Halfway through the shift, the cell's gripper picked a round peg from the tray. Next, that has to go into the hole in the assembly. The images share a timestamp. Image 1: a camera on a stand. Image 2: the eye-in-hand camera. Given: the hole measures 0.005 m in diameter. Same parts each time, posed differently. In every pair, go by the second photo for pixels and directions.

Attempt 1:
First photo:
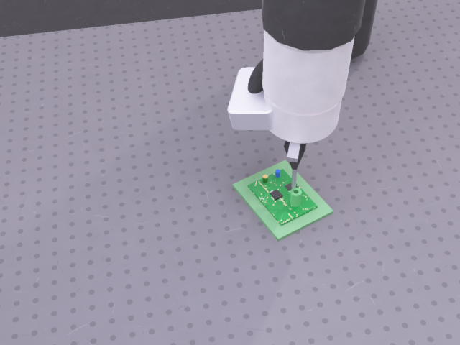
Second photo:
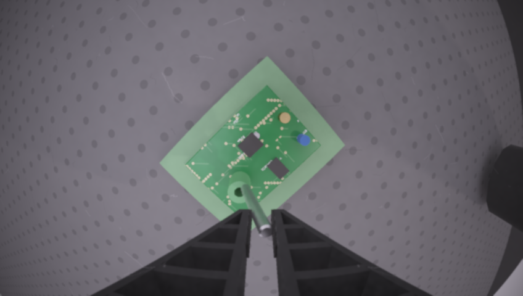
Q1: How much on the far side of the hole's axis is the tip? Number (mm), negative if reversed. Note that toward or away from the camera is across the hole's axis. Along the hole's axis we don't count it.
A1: -3
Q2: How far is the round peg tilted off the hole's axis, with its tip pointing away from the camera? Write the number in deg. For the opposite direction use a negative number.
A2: 3
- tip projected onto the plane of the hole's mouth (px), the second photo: (245, 186)

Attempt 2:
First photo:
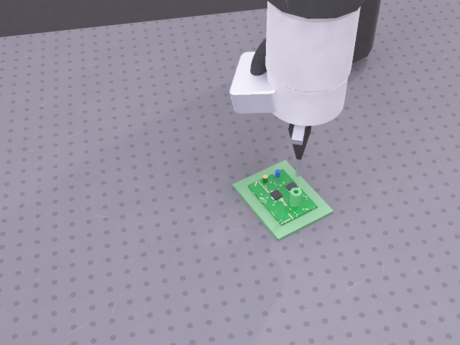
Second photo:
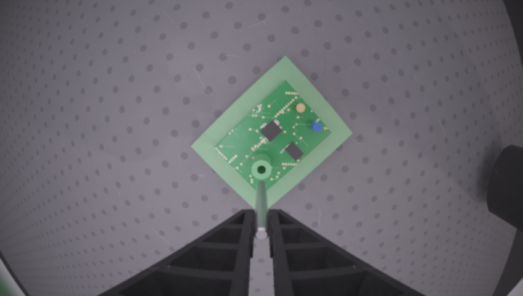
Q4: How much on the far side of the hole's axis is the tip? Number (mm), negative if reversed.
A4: 0
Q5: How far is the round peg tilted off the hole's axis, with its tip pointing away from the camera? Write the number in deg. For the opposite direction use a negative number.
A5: 0
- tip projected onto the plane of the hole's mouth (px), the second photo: (261, 169)

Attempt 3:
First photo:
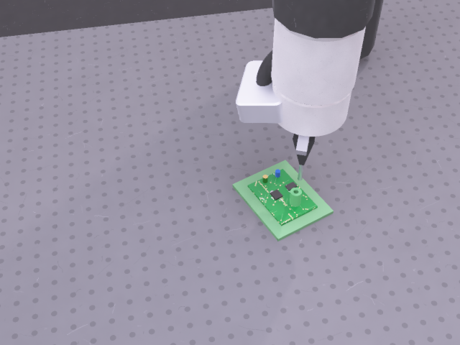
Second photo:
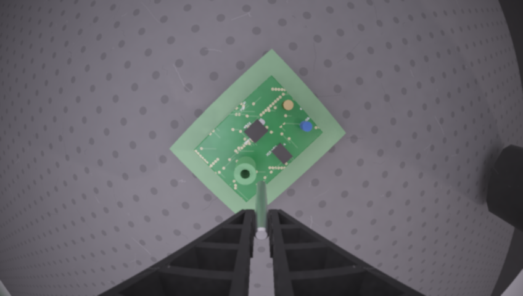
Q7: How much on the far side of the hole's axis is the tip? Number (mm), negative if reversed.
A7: 2
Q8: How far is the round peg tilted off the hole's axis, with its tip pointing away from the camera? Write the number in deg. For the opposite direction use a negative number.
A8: -1
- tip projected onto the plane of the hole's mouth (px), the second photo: (260, 177)

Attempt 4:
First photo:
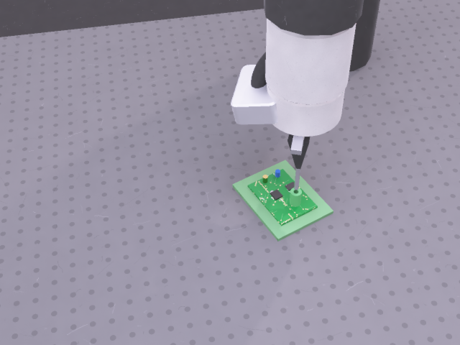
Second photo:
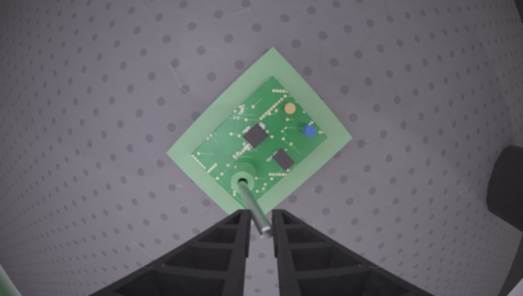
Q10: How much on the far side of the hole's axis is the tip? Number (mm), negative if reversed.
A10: 0
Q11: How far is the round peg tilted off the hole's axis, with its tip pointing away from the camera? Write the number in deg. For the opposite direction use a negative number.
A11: 4
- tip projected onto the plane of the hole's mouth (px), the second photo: (242, 182)
